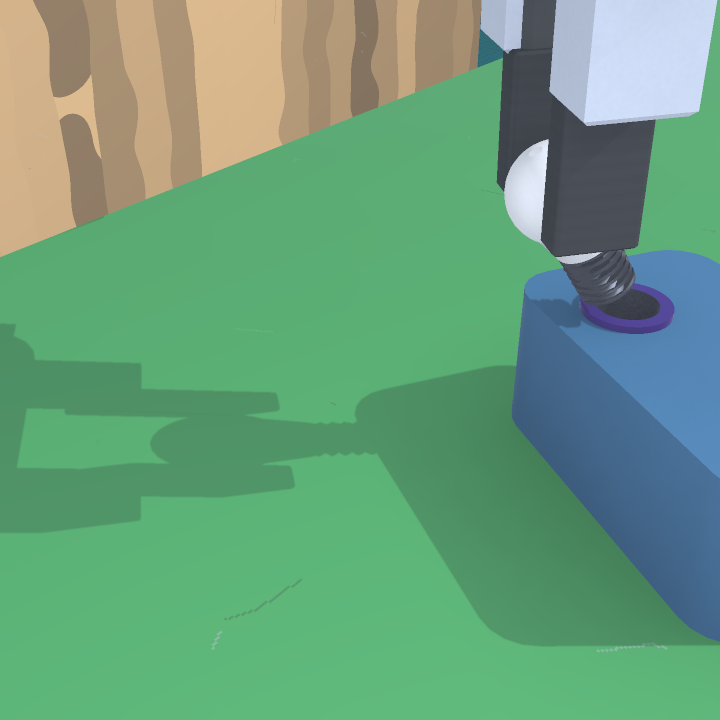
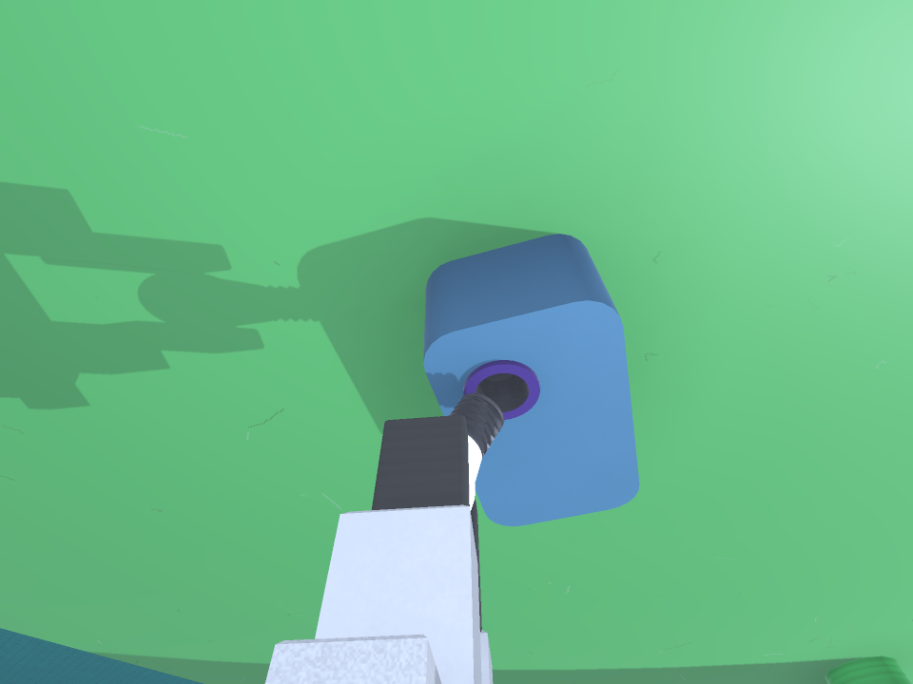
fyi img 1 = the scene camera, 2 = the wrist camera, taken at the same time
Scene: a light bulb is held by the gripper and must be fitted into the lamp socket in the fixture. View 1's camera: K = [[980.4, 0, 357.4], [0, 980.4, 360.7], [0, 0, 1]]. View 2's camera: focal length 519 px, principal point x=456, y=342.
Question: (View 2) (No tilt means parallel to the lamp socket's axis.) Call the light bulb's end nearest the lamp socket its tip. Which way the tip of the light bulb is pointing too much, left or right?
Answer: It points too much to the right.
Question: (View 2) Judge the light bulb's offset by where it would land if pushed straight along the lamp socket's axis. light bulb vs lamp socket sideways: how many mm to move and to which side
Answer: 5 mm, right
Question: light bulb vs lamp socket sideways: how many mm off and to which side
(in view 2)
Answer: 5 mm, left
